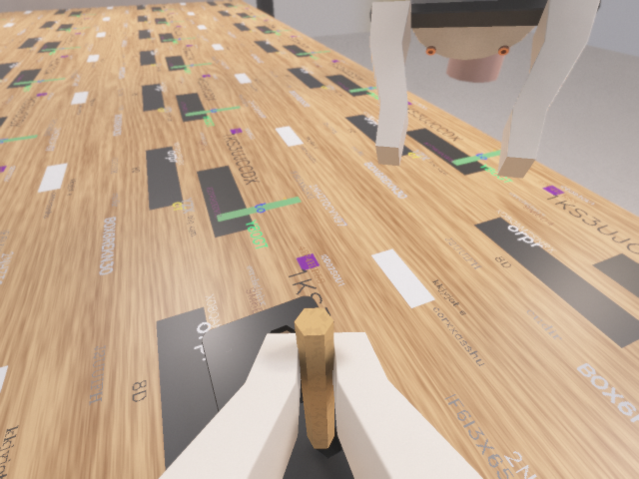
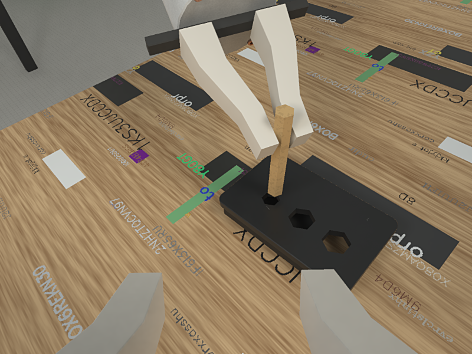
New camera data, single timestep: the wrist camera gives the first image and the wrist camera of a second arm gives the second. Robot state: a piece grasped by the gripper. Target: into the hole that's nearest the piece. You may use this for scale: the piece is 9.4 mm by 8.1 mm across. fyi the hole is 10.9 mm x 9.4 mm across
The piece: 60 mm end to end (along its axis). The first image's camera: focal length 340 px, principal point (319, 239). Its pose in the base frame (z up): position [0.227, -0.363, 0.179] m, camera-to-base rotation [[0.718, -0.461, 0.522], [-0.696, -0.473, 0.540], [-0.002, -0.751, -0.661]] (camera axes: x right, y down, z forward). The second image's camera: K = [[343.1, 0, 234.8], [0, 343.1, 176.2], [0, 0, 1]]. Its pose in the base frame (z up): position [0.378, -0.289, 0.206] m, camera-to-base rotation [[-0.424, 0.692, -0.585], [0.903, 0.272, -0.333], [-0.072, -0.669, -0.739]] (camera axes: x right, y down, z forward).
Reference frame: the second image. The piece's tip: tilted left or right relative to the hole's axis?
Left
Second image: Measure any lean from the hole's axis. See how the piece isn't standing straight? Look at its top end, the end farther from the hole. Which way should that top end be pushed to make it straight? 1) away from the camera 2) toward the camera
1
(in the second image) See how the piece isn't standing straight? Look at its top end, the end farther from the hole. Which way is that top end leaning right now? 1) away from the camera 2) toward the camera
2
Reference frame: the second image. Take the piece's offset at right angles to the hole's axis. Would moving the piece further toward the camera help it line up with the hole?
Yes
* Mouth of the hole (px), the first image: (328, 440)
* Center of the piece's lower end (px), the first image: (320, 435)
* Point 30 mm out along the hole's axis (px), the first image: (330, 403)
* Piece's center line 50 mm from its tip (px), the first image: (315, 346)
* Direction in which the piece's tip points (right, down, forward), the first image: [0.03, 0.80, 0.60]
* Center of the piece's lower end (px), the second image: (274, 190)
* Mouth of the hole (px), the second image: (270, 198)
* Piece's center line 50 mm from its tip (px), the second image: (282, 127)
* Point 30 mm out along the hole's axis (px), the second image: (271, 162)
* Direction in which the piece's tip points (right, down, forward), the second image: [0.02, 0.62, 0.78]
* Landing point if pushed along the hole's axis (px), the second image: (274, 196)
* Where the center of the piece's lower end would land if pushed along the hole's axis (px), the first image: (320, 441)
